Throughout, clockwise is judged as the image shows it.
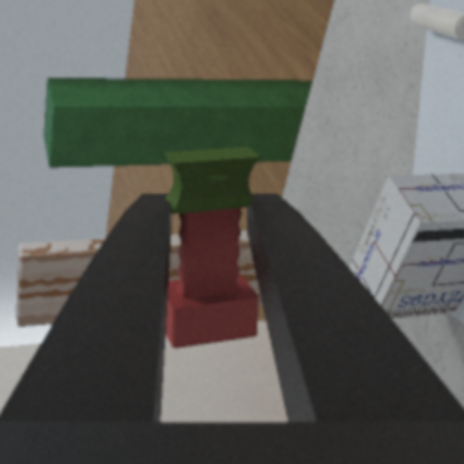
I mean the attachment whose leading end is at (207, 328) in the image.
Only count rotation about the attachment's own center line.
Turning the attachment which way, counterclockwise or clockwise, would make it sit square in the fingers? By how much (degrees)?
Clockwise, 16.9°

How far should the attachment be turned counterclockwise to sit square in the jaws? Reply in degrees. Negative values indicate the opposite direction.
-16.9
